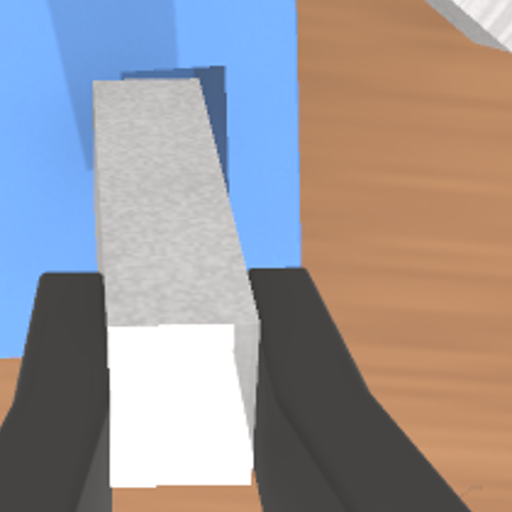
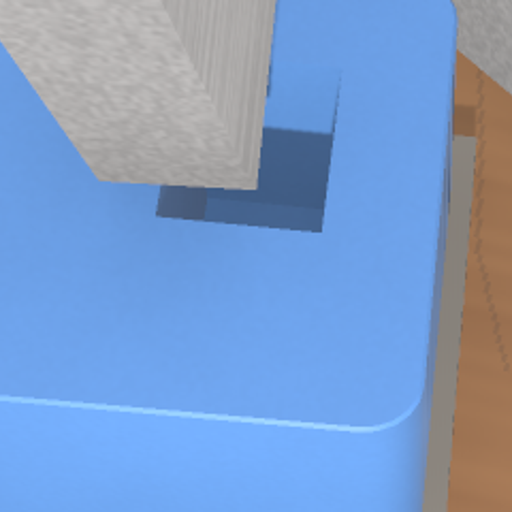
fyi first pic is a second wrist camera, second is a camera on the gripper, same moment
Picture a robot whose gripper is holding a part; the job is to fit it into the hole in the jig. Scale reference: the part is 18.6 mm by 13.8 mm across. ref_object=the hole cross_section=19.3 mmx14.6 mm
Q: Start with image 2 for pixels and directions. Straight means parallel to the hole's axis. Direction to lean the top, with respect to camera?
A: Away from the camera.
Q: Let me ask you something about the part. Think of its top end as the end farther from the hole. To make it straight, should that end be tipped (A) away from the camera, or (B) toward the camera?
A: A
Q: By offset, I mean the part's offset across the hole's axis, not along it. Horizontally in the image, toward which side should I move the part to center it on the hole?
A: The right.
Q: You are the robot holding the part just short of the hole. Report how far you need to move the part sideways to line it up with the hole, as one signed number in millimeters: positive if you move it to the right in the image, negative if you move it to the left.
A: +4.9 mm
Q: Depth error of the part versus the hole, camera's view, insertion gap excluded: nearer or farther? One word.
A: farther
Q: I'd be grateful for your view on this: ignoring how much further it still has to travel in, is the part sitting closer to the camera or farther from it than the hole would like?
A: farther
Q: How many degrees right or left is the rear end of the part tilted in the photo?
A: 10° left.
